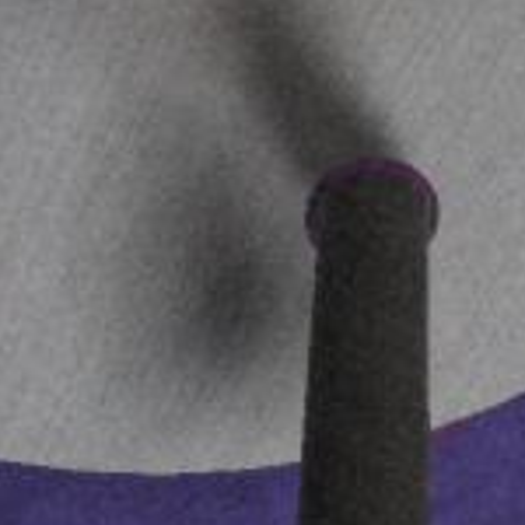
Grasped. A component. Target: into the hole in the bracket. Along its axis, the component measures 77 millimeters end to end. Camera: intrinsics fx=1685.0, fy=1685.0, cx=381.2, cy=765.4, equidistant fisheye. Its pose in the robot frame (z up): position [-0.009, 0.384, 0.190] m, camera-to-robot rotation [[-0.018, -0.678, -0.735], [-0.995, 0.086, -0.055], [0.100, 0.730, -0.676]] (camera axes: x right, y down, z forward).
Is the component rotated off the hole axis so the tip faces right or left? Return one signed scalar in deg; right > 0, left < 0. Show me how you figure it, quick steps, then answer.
Tip at (373, 213)
30 mm back along its center line: (366, 432)
If it were straight, that would be at (412, 402)
The difference has a component of 51.5 px left
At about 13.29 px/mm, that's 51.5 / 13.29 = 3.9 mm
Its rear end leans asin(3.9 / 30) = 7° that way, so its tip points right
Answer: 7
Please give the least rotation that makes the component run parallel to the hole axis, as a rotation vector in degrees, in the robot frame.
[7, 5, 0]
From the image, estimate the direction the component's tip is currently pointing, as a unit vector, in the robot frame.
[0.09, -0.12, -0.99]
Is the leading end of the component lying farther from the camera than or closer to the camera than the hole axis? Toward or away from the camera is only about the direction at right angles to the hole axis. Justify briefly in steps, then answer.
Tip at (373, 213), hole at (372, 216)
Gap along the axis ≈ 0.9 mm
Pushed straight in, it lands at (372, 208)
Its miss has a component of 8.0 px closer to the camera
Scale that way ≈ 9.64 px/mm
Offset = 8.0 / 9.64 = 0.8 mm
Answer: Closer
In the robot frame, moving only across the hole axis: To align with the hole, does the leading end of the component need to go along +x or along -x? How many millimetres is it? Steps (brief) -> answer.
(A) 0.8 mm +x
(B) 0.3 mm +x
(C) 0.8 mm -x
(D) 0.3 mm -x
Move right ≈ -0.2 mm, along [0.15, -0.99, 0.00]
Move farther from the camera ≈ 0.8 mm, along [-0.99, -0.15, 0.00]
x: -0.2 × 0.15 + 0.8 × -0.99 = -0.8 mm
Answer: C
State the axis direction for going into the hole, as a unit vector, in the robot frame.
[0.00, 0.00, -1.00]
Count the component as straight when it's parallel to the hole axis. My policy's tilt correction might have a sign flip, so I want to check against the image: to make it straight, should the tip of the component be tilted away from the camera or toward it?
The tip should be tilted away from the camera.
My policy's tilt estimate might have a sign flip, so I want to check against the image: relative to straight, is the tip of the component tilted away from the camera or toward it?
The tip is tilted toward the camera.
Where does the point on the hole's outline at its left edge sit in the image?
(306, 230)
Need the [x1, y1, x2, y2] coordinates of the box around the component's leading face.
[319, 168, 427, 256]
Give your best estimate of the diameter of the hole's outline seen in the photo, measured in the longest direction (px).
135 px
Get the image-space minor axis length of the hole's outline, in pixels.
115 px
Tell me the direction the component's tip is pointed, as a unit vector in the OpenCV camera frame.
[0.02, -0.79, 0.61]
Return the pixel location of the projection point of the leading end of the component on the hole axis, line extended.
(373, 221)
